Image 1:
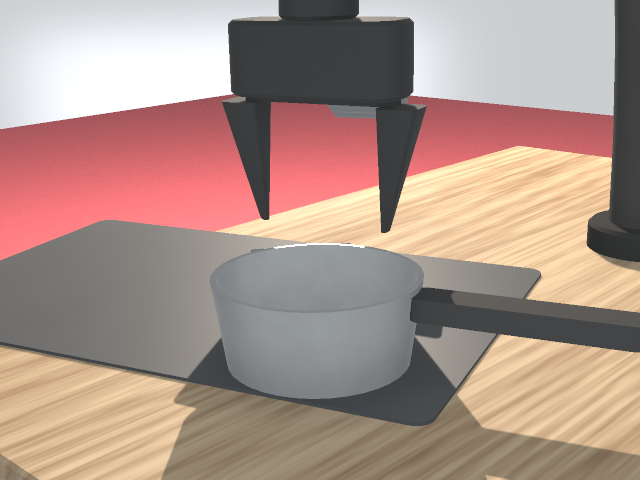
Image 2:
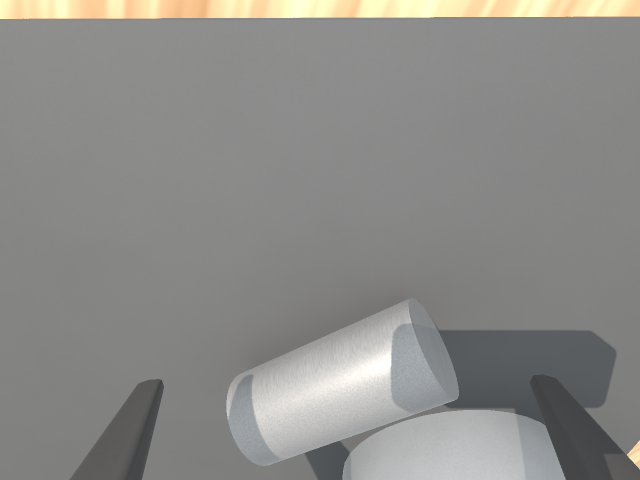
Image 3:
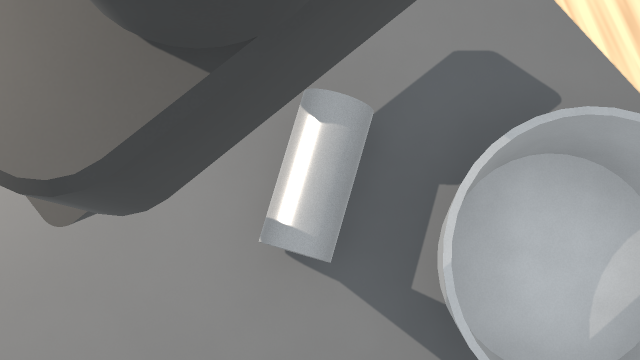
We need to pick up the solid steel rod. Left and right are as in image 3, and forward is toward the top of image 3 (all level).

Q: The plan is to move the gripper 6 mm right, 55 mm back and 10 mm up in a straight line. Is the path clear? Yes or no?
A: Yes
